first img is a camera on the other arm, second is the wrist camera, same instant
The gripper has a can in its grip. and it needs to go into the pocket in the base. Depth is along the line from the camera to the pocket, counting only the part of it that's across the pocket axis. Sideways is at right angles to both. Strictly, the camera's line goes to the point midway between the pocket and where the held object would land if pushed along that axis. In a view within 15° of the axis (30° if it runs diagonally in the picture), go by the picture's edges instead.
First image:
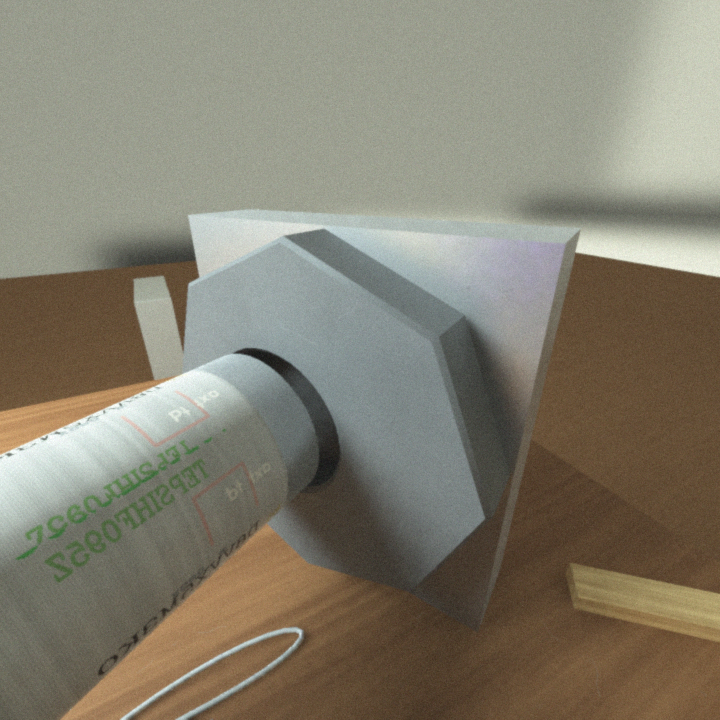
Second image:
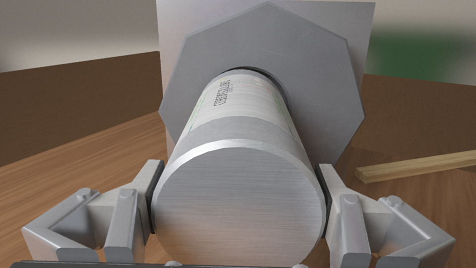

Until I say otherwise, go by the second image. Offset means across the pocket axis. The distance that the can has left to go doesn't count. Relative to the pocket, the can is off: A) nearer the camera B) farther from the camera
A

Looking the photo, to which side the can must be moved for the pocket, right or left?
Right
